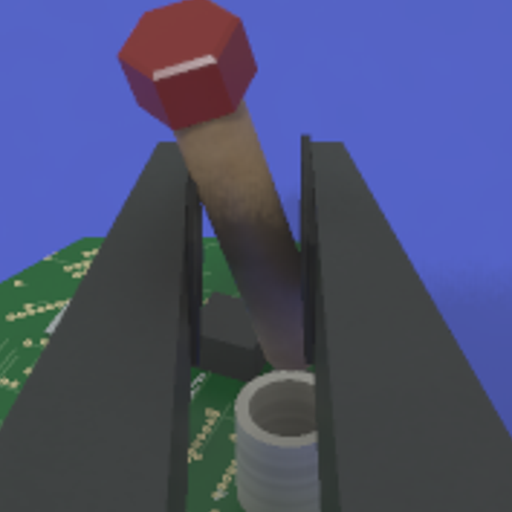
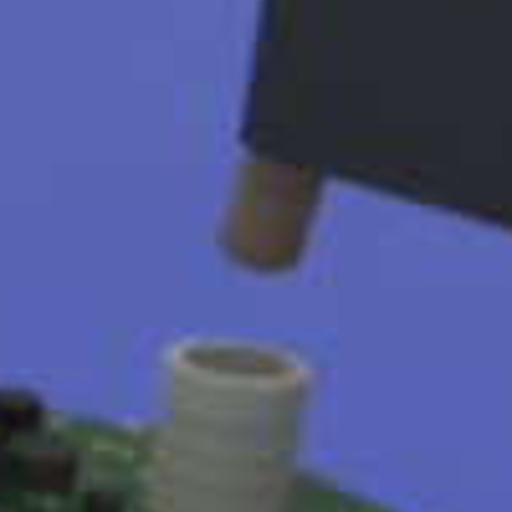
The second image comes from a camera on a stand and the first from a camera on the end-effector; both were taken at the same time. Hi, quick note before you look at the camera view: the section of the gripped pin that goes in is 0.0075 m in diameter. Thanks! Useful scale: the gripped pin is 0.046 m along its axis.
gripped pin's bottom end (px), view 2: [256, 251]
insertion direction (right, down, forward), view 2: [-0.10, 0.88, 0.46]
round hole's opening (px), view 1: [289, 407]
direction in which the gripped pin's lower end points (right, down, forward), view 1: [0.23, 0.66, 0.72]
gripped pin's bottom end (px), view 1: [297, 346]
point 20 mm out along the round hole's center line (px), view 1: [291, 274]
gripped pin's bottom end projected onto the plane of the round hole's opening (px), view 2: [239, 359]
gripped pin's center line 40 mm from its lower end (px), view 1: [195, 80]
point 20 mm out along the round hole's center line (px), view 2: [275, 132]
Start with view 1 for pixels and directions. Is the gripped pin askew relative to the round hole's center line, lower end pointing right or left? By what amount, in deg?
right, 14 degrees
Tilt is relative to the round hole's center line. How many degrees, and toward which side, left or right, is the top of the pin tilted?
14 degrees, left
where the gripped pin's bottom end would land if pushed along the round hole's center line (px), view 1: [296, 407]
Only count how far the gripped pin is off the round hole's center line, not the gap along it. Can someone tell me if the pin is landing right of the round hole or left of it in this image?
It's landing right of it.
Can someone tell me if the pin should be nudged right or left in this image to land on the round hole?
It should be nudged left.
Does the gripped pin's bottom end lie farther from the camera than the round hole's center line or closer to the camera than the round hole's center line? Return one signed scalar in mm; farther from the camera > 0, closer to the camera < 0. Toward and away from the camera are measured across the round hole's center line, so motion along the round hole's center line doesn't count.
0
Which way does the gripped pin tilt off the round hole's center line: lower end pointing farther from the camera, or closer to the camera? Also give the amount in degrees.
farther, 9 degrees
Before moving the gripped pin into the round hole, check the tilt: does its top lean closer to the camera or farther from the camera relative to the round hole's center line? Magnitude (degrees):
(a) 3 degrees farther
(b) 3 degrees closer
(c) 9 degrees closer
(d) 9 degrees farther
c
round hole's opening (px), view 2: [237, 362]
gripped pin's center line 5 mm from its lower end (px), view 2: [272, 201]
